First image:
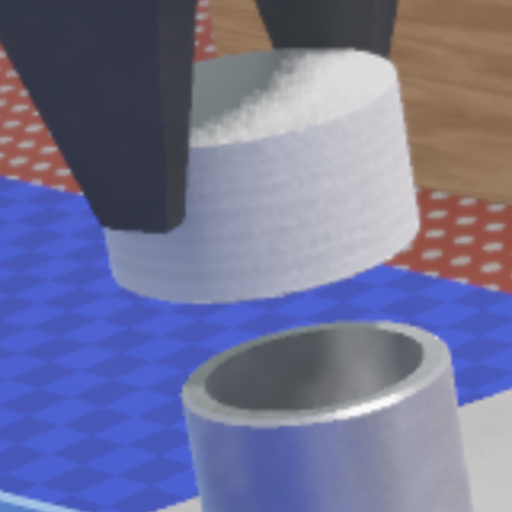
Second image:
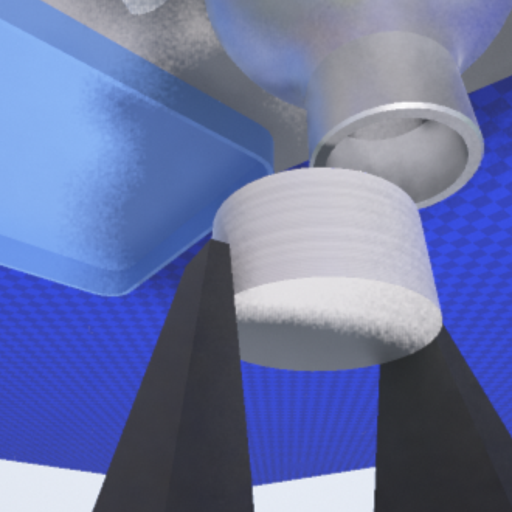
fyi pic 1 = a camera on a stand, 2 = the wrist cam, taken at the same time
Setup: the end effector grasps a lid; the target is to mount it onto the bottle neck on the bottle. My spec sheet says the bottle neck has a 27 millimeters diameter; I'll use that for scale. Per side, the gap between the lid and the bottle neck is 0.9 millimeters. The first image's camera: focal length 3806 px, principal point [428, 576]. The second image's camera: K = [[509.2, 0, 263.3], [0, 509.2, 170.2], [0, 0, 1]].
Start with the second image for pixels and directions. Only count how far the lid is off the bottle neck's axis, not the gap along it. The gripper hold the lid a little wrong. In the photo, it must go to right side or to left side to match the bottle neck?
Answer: Right side
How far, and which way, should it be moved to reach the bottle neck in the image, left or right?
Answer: 13.5 mm right
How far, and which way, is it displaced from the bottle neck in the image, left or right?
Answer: 13.5 mm left
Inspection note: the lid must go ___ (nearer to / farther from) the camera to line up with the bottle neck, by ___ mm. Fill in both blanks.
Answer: Nearer to, 2.3 mm
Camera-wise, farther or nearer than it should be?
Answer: Farther
